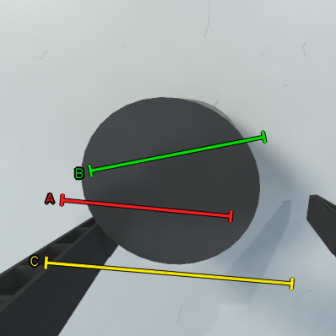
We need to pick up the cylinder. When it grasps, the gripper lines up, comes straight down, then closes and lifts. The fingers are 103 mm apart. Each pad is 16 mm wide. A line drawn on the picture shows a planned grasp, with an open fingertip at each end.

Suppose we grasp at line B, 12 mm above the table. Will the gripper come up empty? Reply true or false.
false
